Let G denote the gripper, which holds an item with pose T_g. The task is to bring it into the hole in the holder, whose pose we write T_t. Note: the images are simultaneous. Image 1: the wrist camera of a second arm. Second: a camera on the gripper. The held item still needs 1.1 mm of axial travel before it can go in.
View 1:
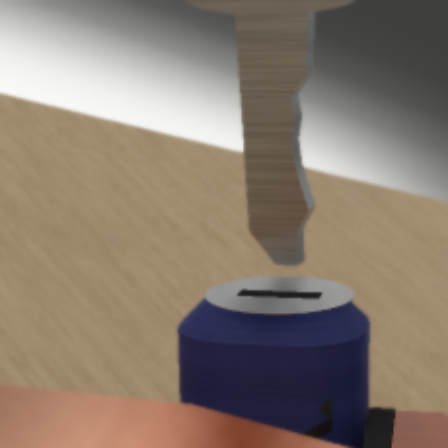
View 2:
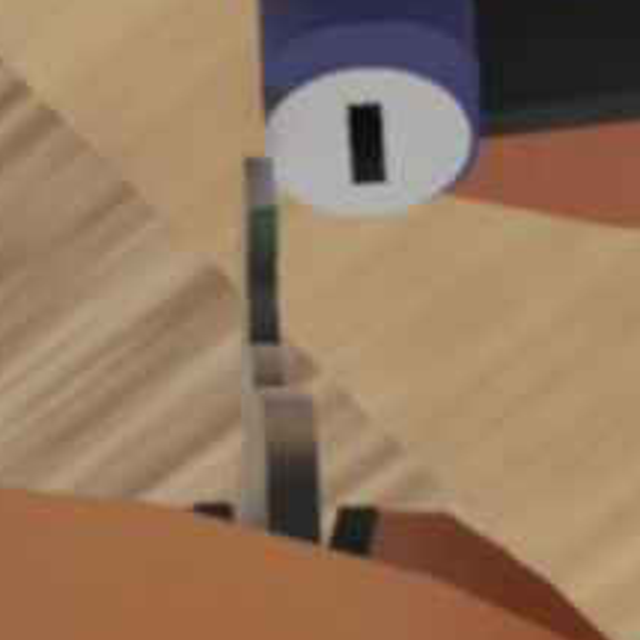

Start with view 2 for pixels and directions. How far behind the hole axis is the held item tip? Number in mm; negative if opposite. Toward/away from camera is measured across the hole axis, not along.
0.5

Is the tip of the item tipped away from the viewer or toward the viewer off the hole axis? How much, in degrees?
Toward, 3°

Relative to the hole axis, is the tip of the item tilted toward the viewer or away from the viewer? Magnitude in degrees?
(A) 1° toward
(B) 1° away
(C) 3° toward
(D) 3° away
C

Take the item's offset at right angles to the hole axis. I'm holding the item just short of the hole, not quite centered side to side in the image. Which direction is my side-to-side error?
Leftward.

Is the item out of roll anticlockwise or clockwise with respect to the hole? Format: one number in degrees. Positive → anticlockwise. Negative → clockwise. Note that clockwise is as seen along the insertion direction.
-10

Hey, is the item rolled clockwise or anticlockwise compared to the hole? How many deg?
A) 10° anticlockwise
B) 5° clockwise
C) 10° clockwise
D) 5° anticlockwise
C
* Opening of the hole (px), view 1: [279, 294]
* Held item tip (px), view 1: [290, 263]
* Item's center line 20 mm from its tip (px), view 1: [276, 28]
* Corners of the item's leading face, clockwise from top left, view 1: [275, 265], [283, 260], [304, 261], [297, 265]
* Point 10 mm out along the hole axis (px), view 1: [278, 176]
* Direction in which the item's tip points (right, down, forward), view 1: [0.05, 0.93, 0.36]
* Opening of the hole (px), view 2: [366, 143]
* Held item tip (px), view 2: [257, 167]
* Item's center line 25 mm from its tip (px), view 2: [265, 506]
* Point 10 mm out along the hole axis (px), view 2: [374, 267]
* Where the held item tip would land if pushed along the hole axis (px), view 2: [256, 154]
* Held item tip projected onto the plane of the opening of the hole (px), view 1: [290, 275]

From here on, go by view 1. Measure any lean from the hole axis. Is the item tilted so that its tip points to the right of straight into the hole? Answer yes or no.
yes

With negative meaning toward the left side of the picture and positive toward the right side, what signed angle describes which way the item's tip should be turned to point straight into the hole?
-3°
